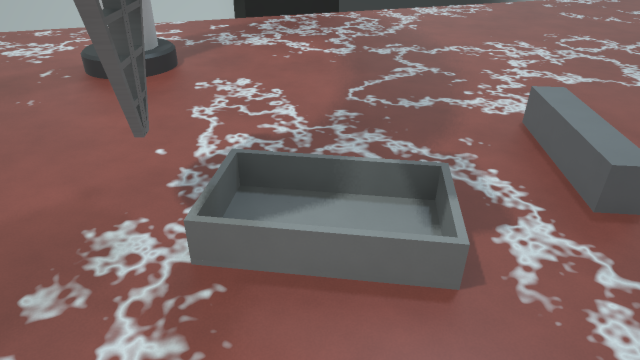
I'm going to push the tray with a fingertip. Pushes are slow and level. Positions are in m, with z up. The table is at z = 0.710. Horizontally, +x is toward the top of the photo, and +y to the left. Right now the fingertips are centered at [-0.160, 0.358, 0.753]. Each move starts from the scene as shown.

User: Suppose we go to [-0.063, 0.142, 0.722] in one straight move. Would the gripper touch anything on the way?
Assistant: No.

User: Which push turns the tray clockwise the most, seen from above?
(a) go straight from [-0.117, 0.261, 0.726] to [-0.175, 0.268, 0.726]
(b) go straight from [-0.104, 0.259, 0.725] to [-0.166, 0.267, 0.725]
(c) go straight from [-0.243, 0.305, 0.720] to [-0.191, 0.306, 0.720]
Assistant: (c)

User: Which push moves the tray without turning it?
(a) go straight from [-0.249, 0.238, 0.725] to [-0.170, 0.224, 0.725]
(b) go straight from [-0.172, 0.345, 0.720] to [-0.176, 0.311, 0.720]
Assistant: (b)

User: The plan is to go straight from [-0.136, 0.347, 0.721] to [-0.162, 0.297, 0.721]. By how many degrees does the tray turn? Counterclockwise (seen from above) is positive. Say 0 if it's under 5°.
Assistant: 0

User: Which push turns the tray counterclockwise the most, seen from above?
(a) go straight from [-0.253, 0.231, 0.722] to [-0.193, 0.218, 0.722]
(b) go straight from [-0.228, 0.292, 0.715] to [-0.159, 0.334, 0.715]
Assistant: (a)

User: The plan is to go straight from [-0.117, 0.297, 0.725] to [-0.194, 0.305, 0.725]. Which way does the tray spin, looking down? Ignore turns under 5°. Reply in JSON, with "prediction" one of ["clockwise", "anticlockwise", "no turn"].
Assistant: {"prediction": "anticlockwise"}

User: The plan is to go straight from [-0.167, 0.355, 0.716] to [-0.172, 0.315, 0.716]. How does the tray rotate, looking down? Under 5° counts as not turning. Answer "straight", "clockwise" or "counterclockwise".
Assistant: straight
